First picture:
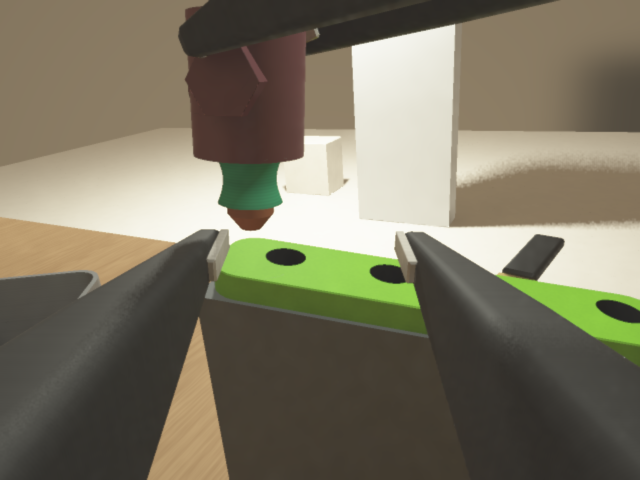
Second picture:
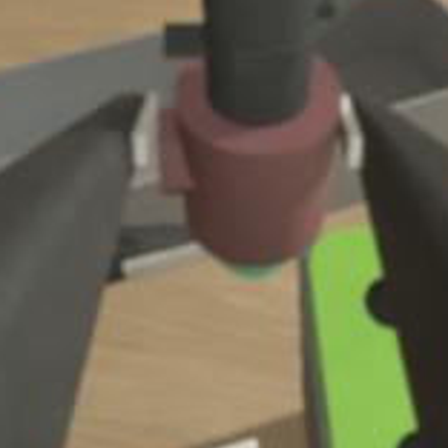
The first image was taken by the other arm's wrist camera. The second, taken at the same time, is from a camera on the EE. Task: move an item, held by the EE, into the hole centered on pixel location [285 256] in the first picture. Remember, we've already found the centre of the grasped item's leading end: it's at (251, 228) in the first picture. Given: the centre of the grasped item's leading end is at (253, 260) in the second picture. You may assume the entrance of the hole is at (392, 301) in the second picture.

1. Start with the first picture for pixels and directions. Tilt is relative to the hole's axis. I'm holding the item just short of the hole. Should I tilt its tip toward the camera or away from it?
Away from the camera.
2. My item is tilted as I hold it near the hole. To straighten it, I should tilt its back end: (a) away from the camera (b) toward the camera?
b
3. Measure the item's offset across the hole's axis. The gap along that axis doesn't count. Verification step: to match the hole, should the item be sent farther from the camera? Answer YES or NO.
YES
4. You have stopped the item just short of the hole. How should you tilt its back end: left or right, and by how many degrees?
Right, 3°
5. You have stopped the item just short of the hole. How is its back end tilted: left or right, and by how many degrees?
Left, 3°
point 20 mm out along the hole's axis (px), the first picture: (289, 195)
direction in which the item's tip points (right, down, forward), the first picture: [-0.02, 0.95, 0.32]
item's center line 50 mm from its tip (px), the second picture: (258, 73)
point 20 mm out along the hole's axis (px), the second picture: (403, 258)
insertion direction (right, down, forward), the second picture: [0.05, 0.64, 0.77]
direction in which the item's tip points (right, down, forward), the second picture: [-0.02, 0.70, 0.71]
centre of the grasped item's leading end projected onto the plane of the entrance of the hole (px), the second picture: (258, 304)
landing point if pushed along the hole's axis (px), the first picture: (248, 302)
